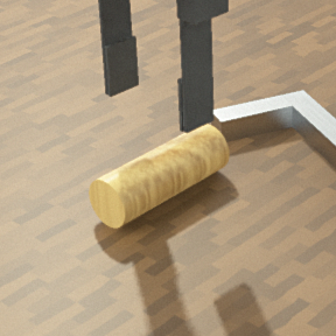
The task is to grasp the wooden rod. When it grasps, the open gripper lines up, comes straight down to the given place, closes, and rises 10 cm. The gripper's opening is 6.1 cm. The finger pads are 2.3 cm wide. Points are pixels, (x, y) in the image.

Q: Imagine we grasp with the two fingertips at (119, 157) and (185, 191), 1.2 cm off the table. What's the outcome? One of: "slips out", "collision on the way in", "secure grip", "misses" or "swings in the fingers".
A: secure grip
